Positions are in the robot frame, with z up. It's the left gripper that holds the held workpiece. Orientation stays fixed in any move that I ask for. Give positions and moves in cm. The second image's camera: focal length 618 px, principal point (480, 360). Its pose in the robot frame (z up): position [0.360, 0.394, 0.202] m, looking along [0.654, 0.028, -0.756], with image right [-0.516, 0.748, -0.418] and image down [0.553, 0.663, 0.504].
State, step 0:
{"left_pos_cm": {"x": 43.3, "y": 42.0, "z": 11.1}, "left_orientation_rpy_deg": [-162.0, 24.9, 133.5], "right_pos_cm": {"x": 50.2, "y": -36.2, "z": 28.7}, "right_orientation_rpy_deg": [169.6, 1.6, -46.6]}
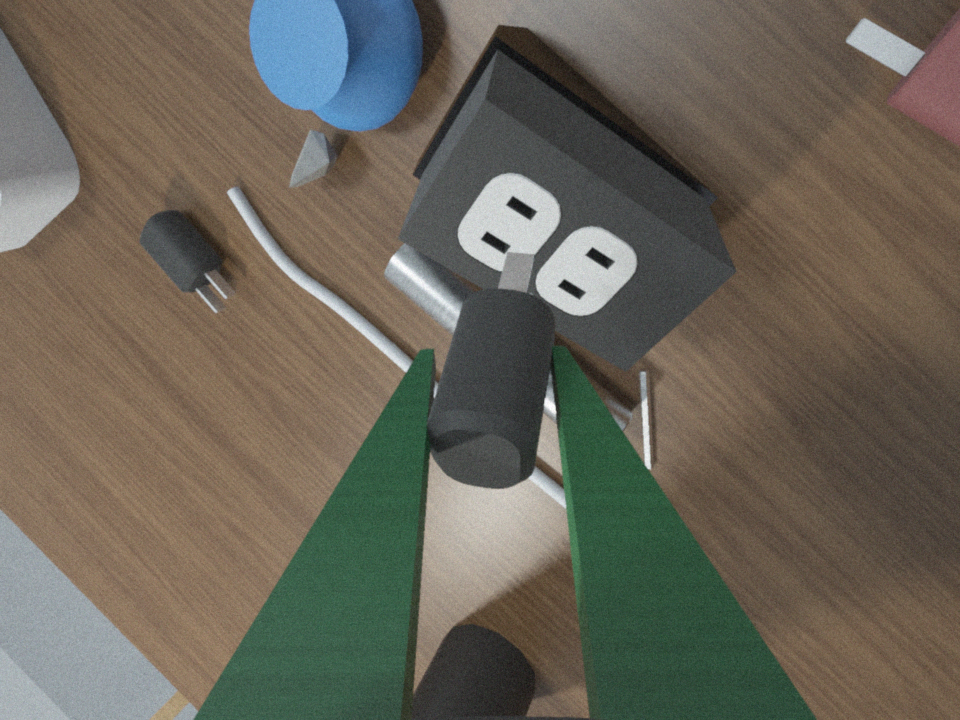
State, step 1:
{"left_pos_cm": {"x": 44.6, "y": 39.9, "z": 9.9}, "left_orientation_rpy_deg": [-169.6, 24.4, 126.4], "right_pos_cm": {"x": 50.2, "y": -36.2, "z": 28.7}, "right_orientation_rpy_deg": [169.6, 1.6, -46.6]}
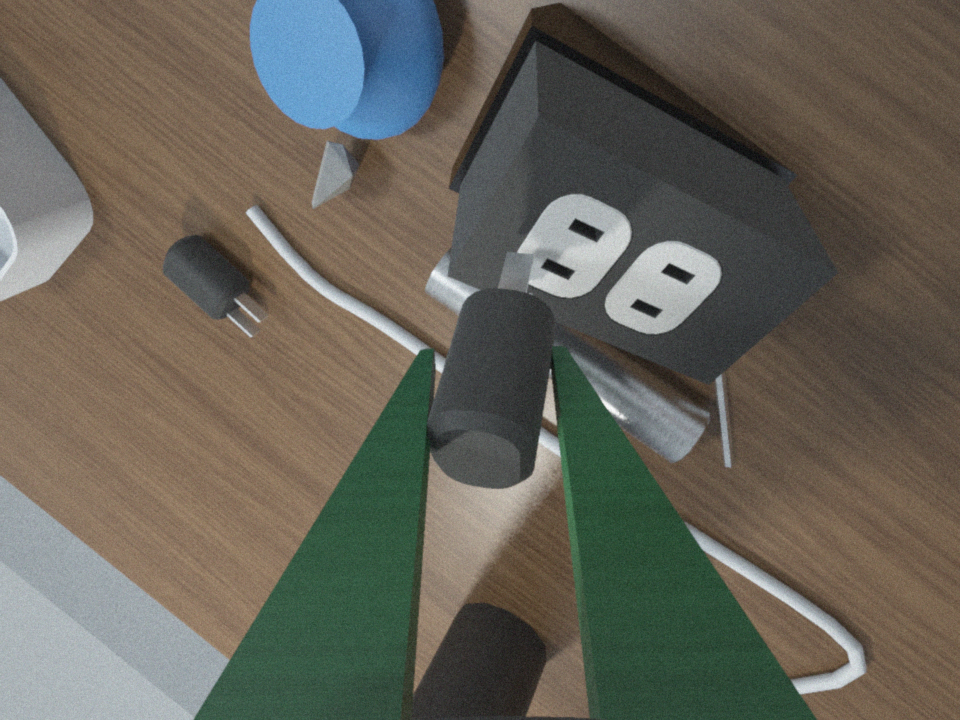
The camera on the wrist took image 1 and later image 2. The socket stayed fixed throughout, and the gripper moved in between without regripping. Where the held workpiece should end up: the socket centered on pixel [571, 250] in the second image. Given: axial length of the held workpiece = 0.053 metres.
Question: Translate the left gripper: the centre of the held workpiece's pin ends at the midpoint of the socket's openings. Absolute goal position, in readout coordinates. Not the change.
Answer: {"x": 43.5, "y": 40.4, "z": 9.3}
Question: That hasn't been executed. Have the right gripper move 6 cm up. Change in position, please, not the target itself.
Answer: {"x": 0.0, "y": 0.0, "z": 6.0}
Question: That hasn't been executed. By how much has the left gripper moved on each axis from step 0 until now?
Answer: {"x": 1.3, "y": -2.1, "z": -1.2}
